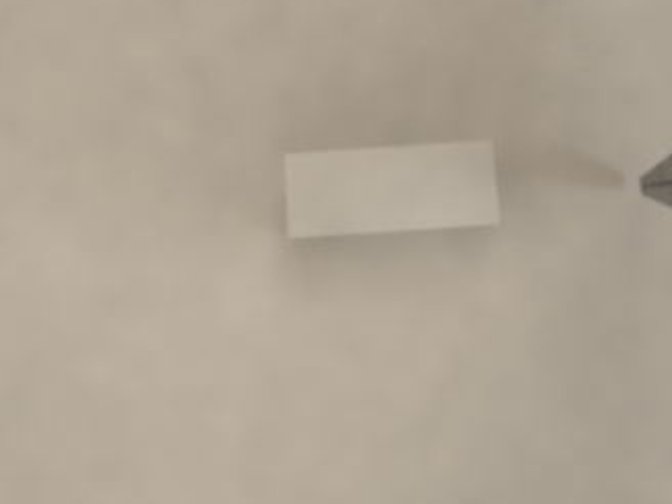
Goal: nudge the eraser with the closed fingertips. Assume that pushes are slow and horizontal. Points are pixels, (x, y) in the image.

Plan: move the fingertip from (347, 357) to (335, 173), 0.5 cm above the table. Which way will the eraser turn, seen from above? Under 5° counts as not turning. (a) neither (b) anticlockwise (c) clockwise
c
